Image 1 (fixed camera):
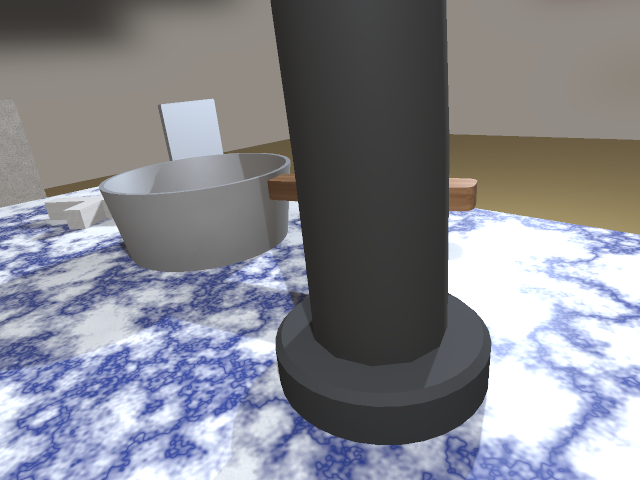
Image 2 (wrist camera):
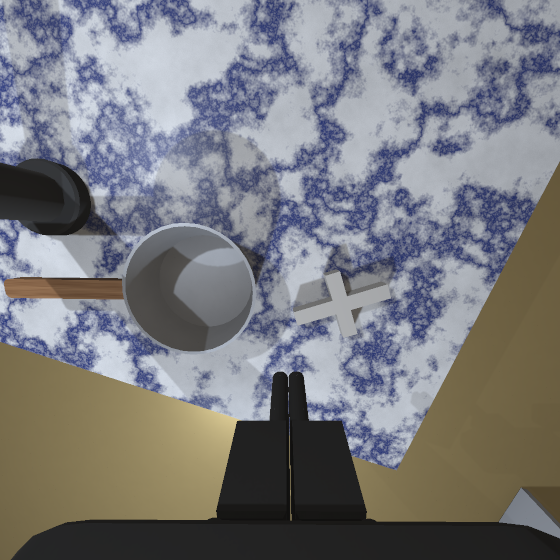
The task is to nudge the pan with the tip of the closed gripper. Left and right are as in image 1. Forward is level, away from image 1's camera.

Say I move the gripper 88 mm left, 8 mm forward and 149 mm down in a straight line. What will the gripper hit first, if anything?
Nothing
